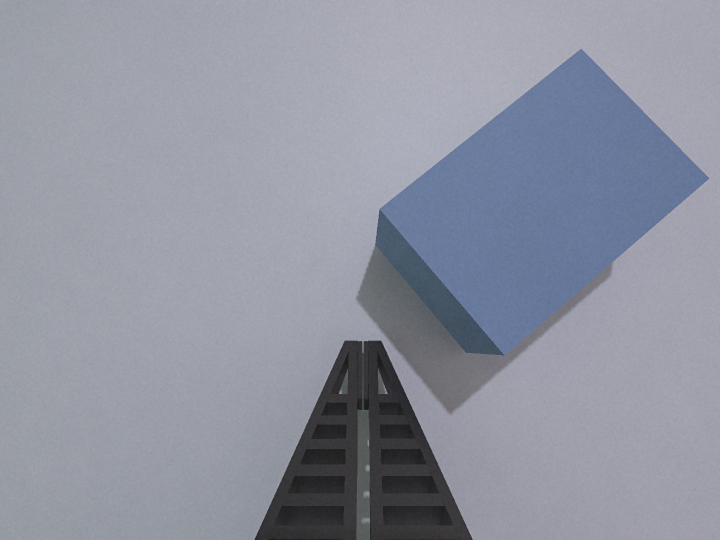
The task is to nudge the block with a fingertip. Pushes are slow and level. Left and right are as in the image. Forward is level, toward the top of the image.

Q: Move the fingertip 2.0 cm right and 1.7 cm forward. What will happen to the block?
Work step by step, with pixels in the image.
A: The push goes from [362, 346] to [437, 284].
In the image, it goes mostly right.
The center of mass is at [517, 216]. Projected to the push's height, it's at [502, 228].
The push's line passes through the center of mass.
Pushing right, through the center of mass, slides it with almost no turn.
Answer: It slides along with almost no turn.

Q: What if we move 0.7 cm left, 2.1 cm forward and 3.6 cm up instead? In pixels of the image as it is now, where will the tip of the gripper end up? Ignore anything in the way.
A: [329, 239]

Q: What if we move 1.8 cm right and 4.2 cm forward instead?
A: [426, 196]

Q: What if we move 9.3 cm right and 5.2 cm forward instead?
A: [688, 161]

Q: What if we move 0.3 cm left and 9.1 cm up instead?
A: [316, 350]

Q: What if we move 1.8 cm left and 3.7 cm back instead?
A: [292, 492]
